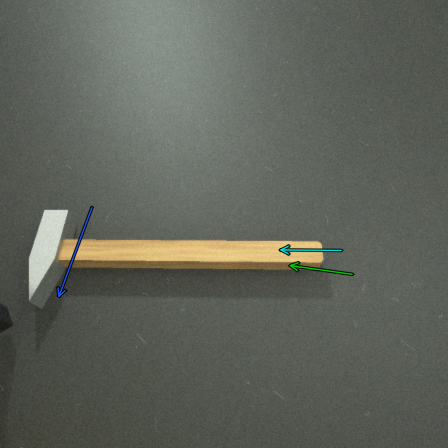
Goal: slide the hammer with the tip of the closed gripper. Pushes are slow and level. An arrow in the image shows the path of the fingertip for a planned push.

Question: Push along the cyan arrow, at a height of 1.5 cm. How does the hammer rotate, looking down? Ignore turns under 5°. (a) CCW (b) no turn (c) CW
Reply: b
